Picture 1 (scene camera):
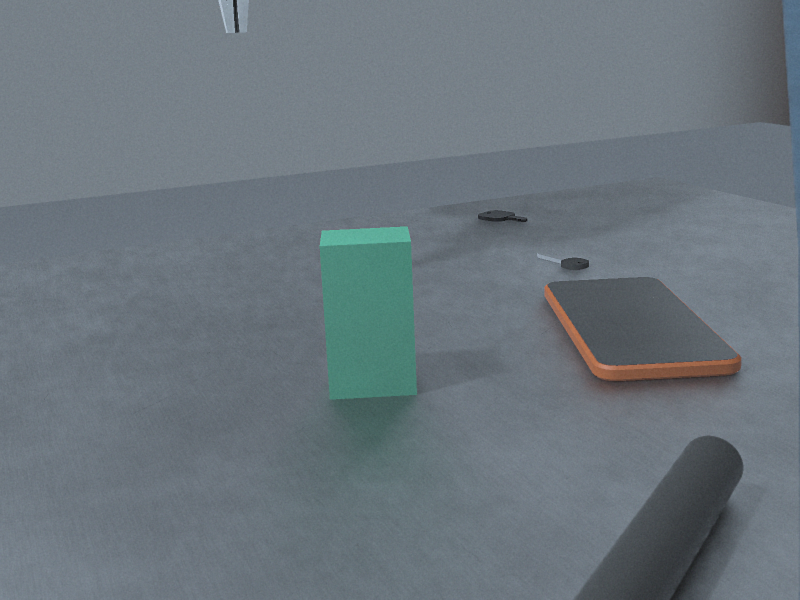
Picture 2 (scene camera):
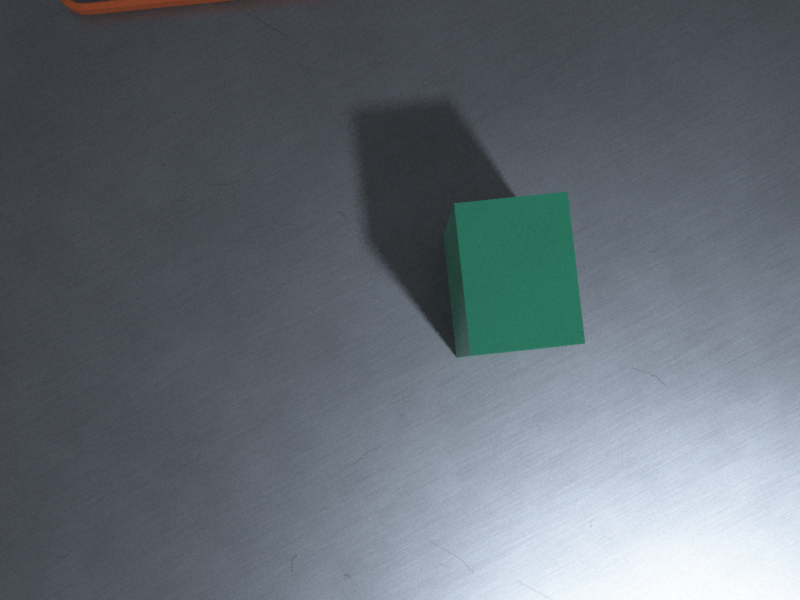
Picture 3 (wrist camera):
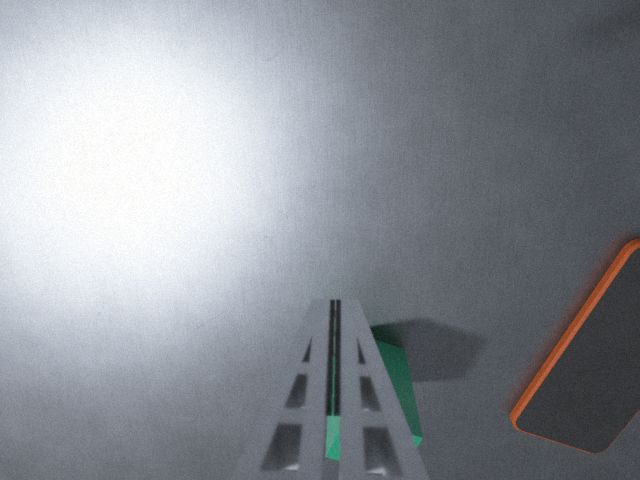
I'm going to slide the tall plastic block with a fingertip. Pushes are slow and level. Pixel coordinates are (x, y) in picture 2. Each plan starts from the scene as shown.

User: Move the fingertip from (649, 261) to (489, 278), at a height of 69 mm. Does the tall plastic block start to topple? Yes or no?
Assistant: Yes

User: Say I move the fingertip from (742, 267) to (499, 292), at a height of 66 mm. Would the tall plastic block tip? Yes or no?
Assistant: Yes
